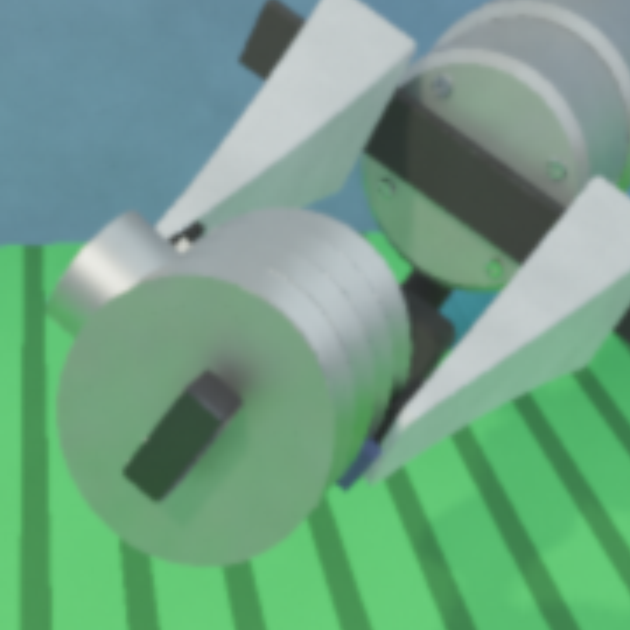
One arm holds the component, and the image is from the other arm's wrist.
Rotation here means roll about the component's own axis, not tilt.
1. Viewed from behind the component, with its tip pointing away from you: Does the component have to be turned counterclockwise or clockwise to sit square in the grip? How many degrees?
clockwise, 8°
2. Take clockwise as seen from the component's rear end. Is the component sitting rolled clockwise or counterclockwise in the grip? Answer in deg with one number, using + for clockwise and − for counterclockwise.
-8
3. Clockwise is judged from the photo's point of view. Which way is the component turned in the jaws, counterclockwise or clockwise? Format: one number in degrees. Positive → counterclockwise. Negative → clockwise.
-8
